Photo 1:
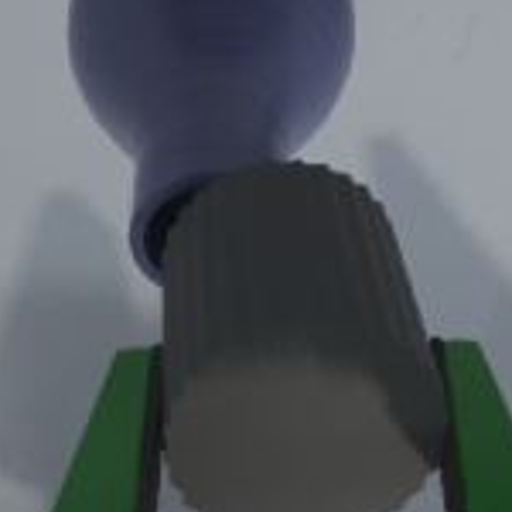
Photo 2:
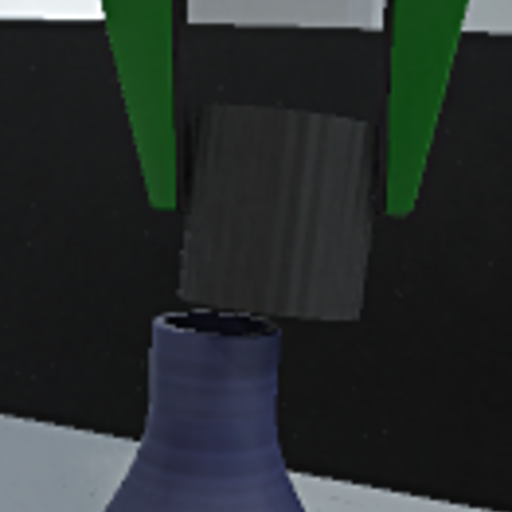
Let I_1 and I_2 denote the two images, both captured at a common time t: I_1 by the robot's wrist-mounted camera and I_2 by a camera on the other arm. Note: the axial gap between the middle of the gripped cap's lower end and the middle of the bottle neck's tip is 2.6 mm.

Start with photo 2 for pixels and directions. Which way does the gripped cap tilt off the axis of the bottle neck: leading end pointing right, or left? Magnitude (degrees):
left, 3 degrees
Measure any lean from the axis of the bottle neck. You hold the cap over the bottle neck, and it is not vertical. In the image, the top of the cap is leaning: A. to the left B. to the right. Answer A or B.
B
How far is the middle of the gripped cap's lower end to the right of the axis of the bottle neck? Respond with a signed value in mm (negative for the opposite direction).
6
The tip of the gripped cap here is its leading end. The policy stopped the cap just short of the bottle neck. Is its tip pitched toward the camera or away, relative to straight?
Its tip is pitched toward the camera.
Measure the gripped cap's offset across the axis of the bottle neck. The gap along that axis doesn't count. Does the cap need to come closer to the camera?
No.
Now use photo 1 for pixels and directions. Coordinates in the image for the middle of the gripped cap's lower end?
(280, 261)
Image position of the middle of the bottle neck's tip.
(212, 239)
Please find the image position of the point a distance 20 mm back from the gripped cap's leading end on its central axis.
(304, 417)
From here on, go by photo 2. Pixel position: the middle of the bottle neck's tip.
(216, 322)
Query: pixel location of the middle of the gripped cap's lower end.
(268, 306)
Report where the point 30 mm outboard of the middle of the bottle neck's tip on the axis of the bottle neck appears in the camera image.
(228, 66)
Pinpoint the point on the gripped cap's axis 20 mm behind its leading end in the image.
(288, 137)
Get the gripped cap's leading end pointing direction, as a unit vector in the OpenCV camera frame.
[-0.12, 0.97, 0.21]
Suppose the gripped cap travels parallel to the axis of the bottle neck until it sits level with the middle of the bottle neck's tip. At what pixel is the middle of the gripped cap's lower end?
(267, 328)
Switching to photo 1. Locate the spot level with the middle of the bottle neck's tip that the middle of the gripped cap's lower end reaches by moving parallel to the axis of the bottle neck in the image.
(279, 242)
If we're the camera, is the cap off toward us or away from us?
away from us
